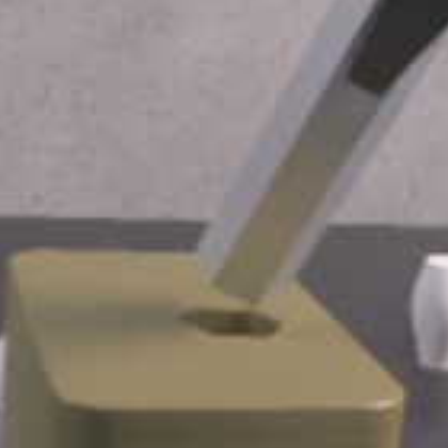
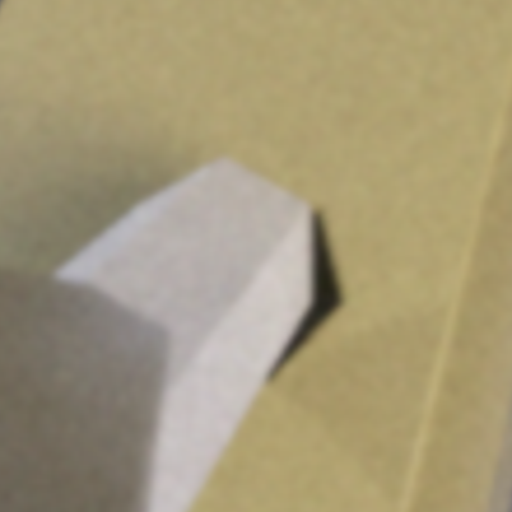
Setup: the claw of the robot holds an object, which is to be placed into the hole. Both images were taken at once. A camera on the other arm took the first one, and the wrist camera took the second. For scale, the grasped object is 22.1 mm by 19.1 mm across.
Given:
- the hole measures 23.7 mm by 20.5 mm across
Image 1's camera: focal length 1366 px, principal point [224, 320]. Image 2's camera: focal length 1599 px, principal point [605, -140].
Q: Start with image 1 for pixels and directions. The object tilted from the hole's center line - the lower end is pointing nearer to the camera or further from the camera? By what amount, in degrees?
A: further, 28°
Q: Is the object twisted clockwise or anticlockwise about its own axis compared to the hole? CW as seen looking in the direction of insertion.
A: clockwise
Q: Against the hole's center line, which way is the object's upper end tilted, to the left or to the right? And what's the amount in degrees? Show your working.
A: Lower end at [241, 269]
50 mm back along its center line: [340, 103]
If it were straight, that would be at [263, 42]
The difference has a component of 79.3 px to the right
At about 4.89 px/mm, that's 79.3 / 4.89 = 16.2 mm
Its upper end leans asin(16.2 / 50) = 19° that way, so its lower end points to the left
Answer: right, 19°
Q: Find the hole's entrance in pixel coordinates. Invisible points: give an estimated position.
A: [232, 320]
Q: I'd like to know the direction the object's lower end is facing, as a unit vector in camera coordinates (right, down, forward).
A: [-0.38, 0.63, 0.68]
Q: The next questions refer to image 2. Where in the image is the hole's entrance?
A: [247, 283]
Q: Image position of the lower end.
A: [224, 254]
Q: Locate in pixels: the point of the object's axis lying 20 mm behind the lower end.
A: [179, 305]
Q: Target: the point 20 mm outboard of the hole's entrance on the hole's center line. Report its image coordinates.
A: [197, 227]
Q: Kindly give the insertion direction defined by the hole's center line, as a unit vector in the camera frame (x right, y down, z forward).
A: [0.08, 0.53, 0.84]
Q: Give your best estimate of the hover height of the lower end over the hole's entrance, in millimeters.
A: 12.2 mm
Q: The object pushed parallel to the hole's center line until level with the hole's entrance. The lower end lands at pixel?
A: [253, 287]
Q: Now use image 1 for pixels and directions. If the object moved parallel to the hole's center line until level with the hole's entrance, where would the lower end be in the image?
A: [236, 321]
